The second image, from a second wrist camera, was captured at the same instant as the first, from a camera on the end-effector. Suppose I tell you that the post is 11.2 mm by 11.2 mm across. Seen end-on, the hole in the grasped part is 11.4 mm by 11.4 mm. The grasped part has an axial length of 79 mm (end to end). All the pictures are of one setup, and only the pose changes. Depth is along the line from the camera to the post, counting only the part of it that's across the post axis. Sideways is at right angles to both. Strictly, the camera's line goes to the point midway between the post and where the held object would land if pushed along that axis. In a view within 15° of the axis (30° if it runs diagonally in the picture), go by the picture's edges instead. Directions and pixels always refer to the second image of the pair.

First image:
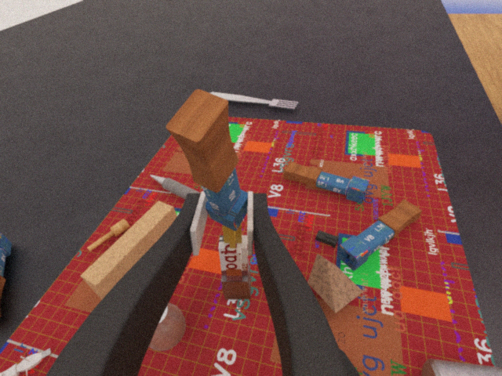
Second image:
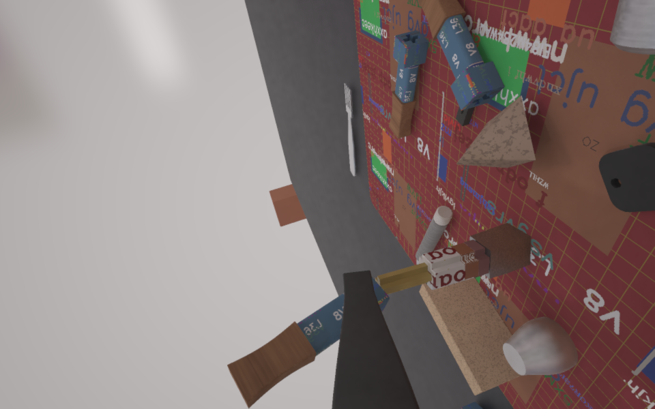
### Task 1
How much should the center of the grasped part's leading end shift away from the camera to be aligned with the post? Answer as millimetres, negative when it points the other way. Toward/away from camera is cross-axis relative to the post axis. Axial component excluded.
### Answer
+3
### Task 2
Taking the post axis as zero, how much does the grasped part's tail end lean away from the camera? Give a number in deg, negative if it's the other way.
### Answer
-13
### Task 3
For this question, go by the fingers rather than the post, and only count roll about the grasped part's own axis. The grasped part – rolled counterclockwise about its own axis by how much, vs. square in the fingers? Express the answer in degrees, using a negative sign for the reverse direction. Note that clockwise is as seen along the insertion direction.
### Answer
-29

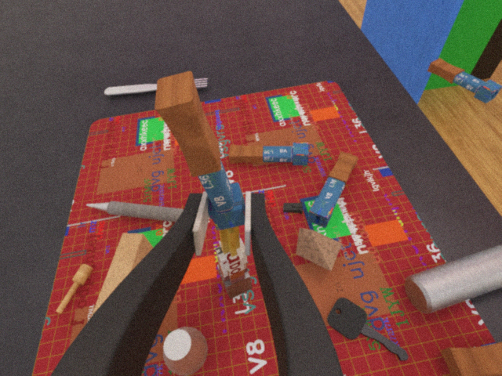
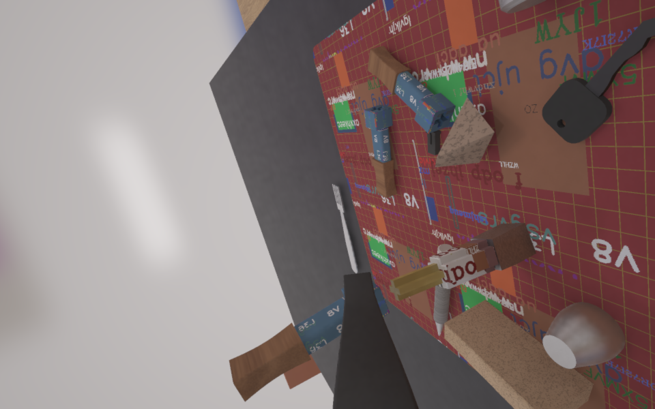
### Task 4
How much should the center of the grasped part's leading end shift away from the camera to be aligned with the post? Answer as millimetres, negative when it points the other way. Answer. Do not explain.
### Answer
+1
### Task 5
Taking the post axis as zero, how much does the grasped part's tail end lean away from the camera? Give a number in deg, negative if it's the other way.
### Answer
+6
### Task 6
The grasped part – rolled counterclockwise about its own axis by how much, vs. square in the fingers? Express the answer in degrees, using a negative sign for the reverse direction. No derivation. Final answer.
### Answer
+8

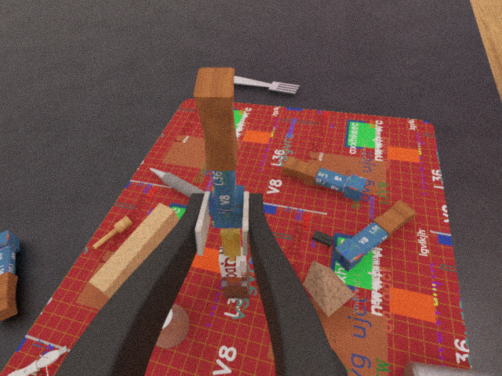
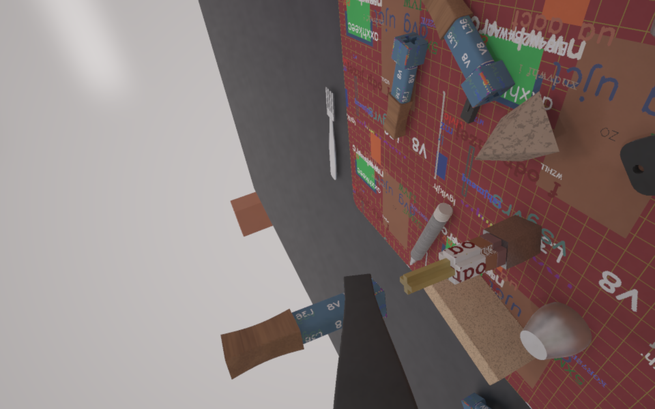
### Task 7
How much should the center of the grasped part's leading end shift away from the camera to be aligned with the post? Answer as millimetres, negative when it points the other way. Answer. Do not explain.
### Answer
0
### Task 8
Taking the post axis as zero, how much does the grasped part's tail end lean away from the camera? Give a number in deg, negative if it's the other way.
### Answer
0
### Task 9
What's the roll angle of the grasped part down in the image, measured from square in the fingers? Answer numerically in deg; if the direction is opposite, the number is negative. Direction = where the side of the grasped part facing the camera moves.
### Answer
0

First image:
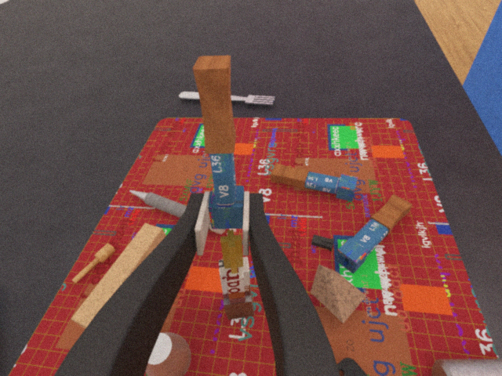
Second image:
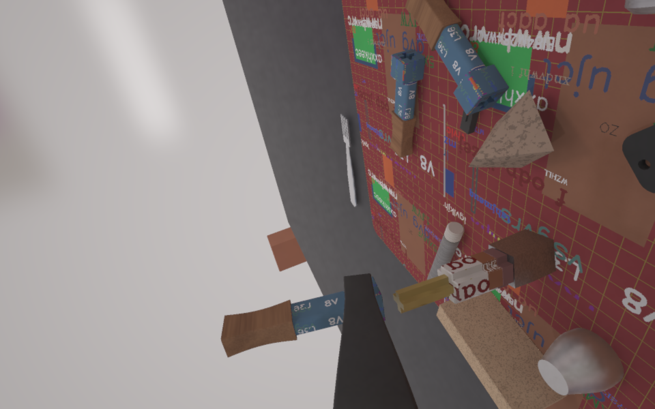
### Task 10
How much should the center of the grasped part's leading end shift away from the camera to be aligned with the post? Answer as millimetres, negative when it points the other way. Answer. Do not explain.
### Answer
-7
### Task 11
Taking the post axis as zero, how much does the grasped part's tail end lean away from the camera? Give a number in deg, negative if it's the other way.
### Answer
+7
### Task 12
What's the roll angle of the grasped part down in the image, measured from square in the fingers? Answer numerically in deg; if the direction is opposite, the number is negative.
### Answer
0
